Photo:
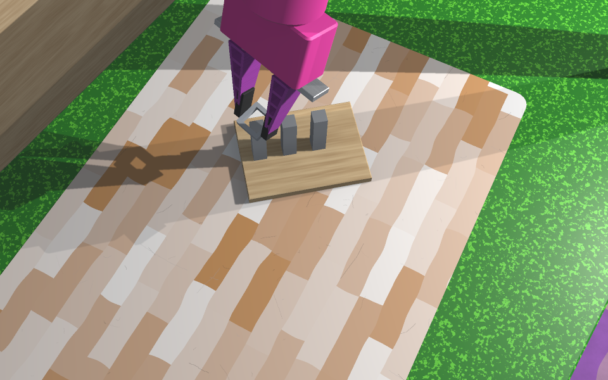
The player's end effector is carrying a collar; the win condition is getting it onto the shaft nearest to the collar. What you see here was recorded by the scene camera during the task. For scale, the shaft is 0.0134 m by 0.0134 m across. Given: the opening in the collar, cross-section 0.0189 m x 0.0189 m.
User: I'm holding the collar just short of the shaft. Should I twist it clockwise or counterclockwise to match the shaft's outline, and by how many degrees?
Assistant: Clockwise, 34 degrees.
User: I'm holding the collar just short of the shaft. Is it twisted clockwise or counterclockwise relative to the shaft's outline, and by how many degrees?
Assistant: Counterclockwise, 34 degrees.
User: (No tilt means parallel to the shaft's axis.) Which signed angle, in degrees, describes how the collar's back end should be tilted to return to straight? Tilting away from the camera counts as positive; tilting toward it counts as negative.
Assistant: +7°
